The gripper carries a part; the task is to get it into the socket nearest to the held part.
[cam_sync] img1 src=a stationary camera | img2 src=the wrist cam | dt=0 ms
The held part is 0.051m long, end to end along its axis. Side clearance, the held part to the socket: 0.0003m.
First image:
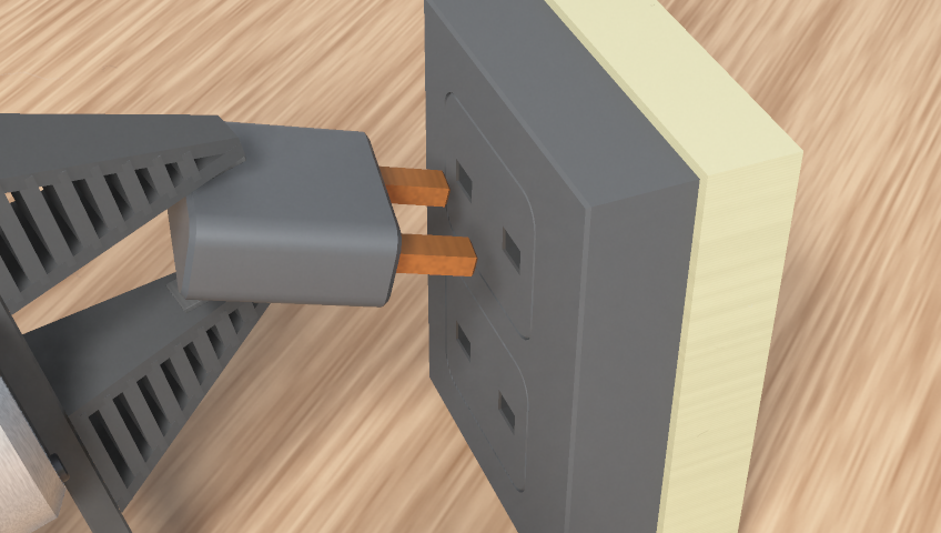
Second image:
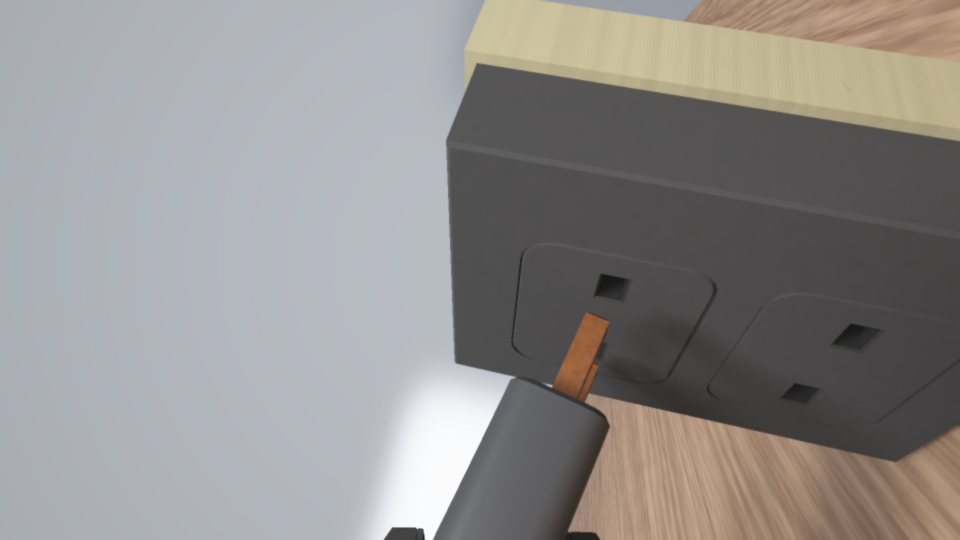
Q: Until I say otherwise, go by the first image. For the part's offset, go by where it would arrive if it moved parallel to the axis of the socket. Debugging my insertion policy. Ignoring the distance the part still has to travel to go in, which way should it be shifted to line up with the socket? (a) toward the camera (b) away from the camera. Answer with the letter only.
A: b
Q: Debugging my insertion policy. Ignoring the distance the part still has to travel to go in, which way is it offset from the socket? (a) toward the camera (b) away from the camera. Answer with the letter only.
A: a
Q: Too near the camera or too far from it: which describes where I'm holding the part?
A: Too near the camera.
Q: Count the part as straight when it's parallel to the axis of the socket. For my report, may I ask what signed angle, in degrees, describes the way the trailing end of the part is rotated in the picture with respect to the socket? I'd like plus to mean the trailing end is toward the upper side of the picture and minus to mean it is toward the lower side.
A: +17°
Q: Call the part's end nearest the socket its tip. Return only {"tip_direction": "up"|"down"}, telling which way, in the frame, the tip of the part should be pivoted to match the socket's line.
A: {"tip_direction": "up"}
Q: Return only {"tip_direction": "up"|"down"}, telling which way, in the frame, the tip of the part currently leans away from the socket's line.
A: {"tip_direction": "down"}
